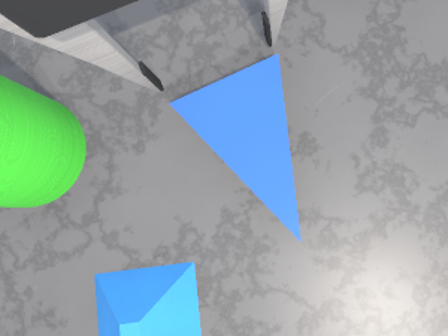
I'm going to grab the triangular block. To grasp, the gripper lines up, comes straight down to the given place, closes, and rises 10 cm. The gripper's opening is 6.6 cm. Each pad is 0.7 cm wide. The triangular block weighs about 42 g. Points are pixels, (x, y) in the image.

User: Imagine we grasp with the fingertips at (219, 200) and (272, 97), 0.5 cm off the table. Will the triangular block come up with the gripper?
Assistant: No
